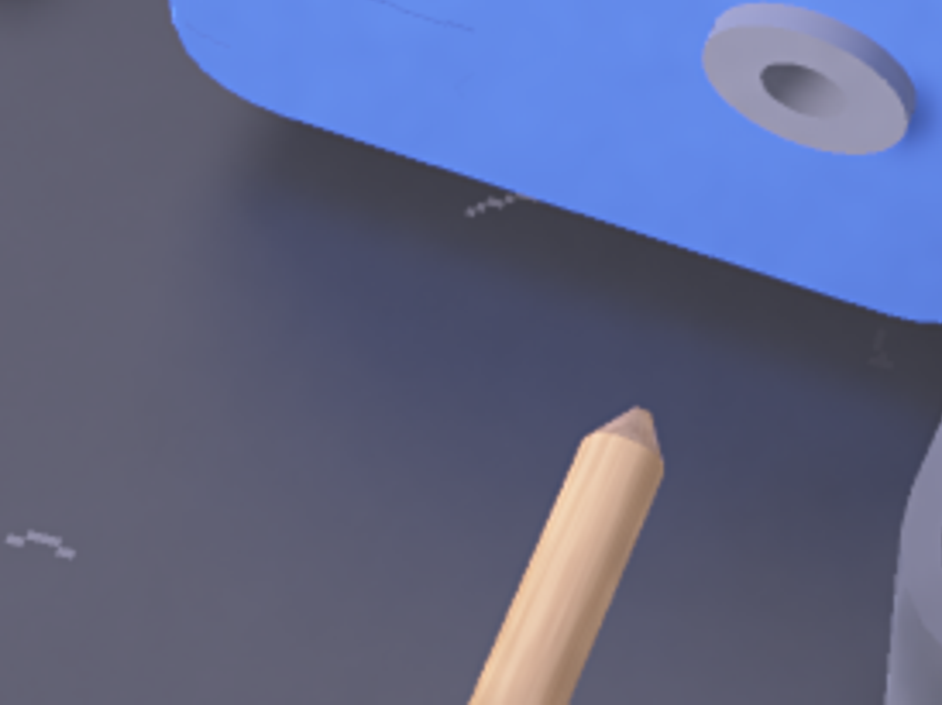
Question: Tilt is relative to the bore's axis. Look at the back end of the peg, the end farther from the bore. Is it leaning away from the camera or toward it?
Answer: Toward it
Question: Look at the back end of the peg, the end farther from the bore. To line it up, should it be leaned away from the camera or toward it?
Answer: Away
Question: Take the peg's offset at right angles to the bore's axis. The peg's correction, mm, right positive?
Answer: 1 mm
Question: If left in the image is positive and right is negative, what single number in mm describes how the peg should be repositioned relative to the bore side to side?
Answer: -1 mm
